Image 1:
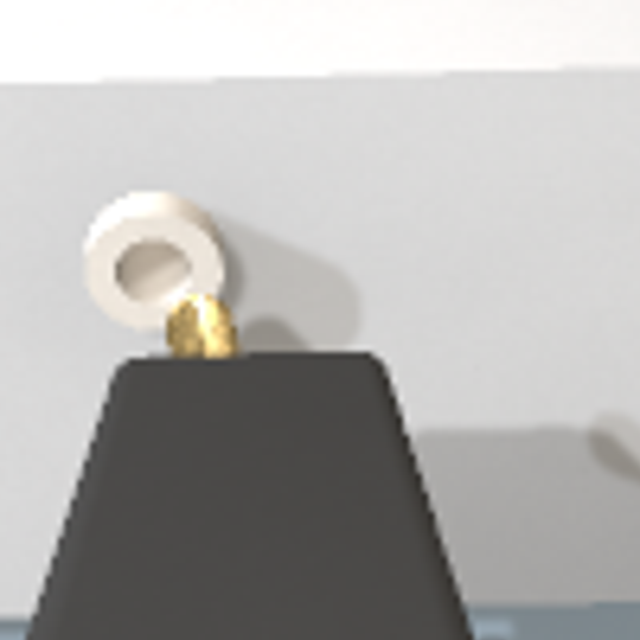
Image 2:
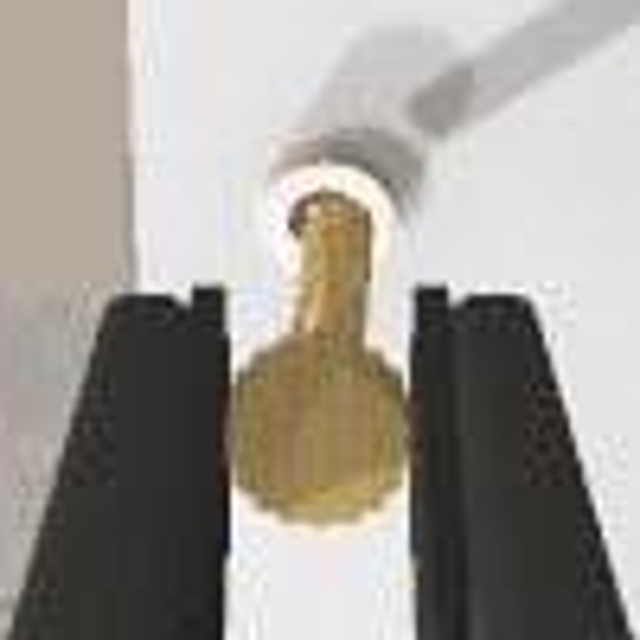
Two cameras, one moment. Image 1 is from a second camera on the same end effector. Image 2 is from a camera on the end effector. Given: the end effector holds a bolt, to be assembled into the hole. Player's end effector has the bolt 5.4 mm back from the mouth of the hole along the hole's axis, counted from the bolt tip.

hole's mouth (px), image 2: (326, 221)
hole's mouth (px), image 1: (153, 272)
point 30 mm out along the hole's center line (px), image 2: (327, 484)
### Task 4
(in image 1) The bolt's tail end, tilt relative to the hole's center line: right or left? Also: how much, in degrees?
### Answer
Unclear from this view: probably between 13° left and 18° right. A closer look or another angle would help.
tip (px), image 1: (199, 323)
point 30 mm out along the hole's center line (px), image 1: (138, 527)
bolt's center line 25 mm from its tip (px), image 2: (320, 412)
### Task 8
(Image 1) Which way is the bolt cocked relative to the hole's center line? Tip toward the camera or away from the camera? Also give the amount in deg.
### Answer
Hard to tell from this view: somewhere between 14° toward and 17° away. I'd look again from closer, or from another side.
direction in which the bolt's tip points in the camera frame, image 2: [0.06, -0.36, 0.93]
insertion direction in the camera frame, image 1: [0.00, -0.45, 0.89]
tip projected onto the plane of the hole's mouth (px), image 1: (201, 282)
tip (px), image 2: (340, 224)
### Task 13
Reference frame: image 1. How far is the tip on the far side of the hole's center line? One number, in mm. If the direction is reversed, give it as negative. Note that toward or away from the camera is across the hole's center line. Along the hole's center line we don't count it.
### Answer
0.7
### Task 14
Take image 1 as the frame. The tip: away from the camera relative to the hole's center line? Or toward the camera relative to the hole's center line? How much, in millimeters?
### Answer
away, 0.7 mm
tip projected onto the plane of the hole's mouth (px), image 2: (339, 183)
